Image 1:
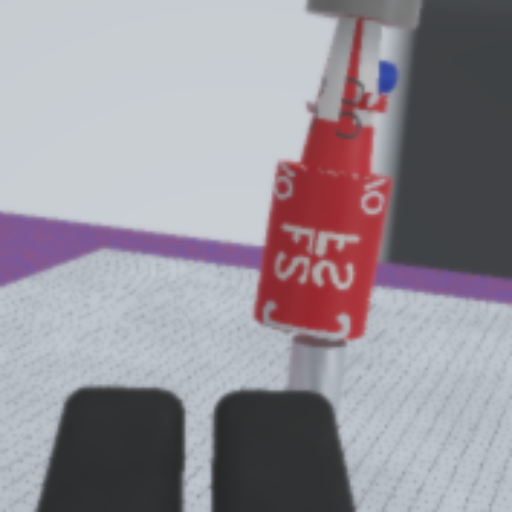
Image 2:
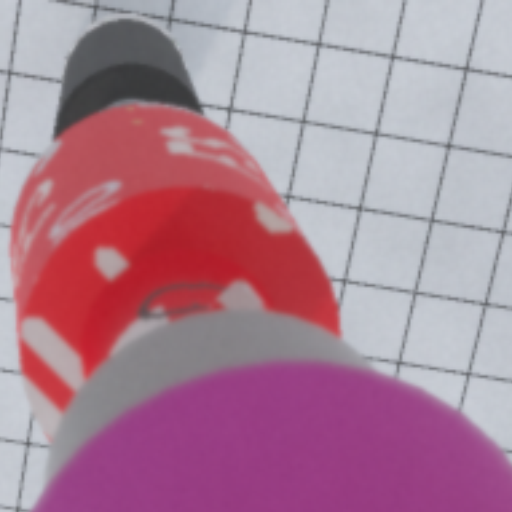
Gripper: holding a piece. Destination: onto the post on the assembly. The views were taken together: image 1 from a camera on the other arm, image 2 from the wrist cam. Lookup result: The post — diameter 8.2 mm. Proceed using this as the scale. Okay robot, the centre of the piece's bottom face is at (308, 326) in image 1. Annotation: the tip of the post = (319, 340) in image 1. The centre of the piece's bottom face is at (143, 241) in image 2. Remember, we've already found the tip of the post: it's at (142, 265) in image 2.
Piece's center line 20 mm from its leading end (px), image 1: (331, 191)
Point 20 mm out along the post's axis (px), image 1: (332, 205)
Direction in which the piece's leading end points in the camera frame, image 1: [-0.15, 0.96, 0.24]
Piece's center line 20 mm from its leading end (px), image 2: (174, 332)
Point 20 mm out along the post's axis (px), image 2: (149, 334)
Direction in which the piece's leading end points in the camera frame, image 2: [-0.04, -0.46, 0.89]
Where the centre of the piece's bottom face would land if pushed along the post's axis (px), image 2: (143, 235)
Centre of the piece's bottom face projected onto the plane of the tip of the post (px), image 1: (306, 339)
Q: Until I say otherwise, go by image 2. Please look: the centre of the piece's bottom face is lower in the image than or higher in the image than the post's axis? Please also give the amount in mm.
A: 1.8 mm higher
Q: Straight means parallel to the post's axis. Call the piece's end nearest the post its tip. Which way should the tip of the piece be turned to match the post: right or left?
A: Right
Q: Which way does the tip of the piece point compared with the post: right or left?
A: Left
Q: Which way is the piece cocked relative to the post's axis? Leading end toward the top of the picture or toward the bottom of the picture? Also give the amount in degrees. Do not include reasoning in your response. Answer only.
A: 4 degrees up
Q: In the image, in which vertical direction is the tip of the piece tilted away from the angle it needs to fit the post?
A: Up
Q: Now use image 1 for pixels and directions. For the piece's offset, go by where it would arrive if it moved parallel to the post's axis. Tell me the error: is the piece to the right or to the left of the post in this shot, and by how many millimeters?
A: To the left, 1.8 millimeters
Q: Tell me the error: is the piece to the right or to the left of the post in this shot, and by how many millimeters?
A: To the left, 1.8 millimeters
